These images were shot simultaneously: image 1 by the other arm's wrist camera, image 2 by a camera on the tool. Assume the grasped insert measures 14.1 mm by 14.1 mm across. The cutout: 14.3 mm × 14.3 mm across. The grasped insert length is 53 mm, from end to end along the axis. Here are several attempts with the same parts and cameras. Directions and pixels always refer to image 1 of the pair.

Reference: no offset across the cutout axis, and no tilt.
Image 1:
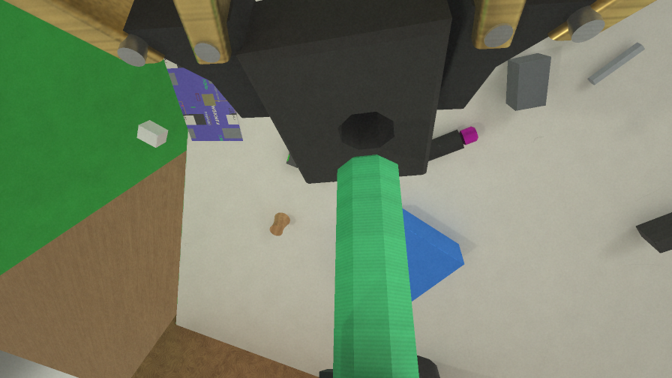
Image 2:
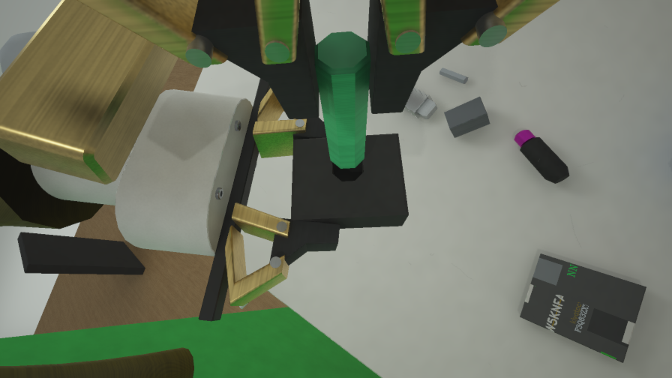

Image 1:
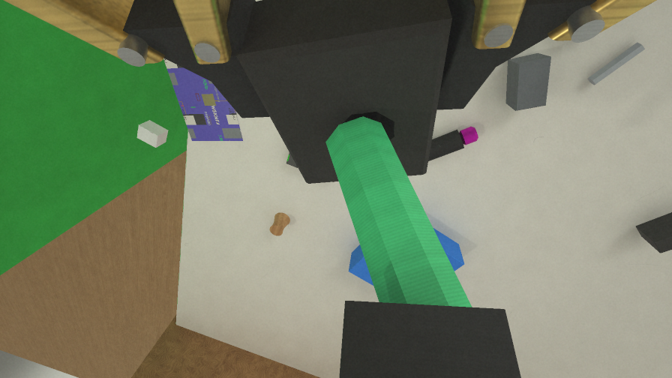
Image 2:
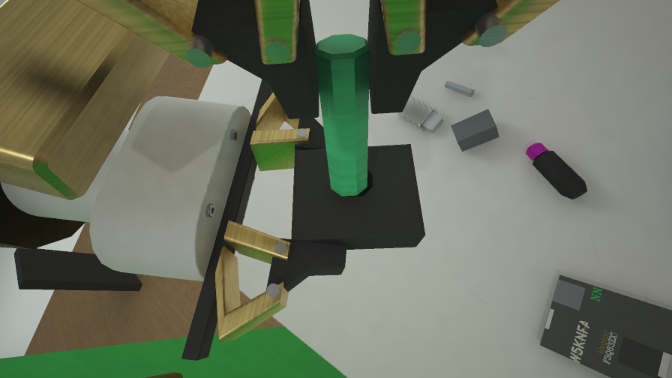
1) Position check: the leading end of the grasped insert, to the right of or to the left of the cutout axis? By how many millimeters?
3.3 mm left

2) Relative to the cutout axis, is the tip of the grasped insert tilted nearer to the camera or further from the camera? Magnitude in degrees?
2° further

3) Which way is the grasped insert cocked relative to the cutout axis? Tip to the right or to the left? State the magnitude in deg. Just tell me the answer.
17° left
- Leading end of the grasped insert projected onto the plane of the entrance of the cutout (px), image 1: (353, 126)
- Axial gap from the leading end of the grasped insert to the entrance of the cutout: 3.4 mm

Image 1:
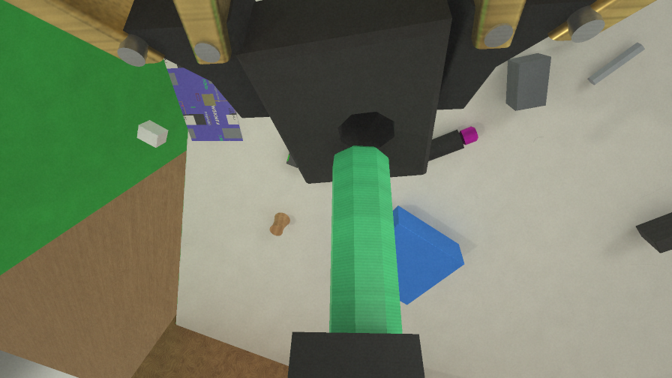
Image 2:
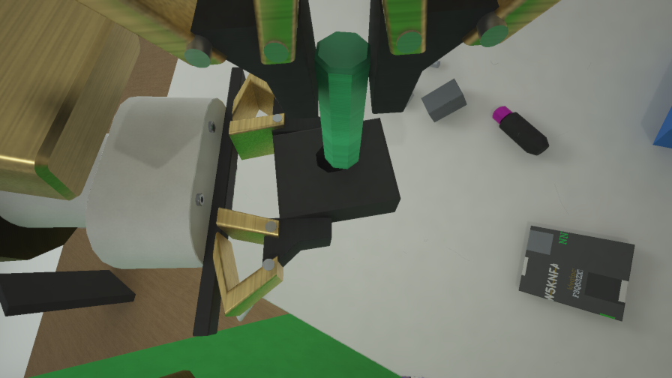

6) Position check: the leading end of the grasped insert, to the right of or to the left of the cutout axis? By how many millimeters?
2.0 mm left

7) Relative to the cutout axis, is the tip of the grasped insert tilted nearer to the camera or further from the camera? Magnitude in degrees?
2° nearer

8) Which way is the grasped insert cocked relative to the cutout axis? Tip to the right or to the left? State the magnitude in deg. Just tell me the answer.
0°
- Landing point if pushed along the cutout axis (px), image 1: (359, 143)
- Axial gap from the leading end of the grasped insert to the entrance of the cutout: 5.3 mm
